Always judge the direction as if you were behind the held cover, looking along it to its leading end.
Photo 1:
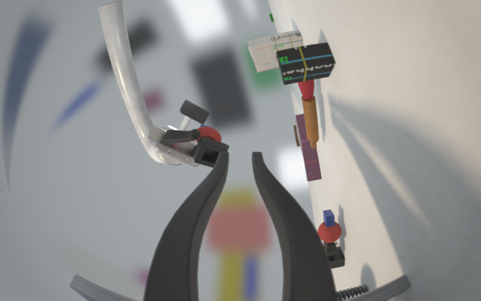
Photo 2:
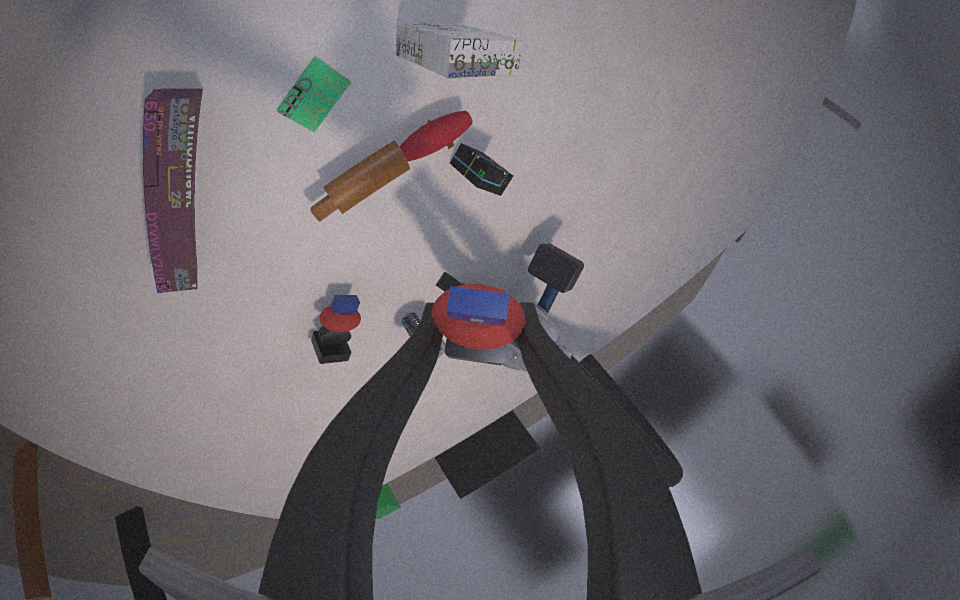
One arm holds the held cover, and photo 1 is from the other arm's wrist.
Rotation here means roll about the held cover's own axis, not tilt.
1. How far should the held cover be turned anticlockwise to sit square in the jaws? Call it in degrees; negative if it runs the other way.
+8

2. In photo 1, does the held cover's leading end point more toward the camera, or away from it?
toward

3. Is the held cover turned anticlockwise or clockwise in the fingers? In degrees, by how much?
clockwise, 8 degrees
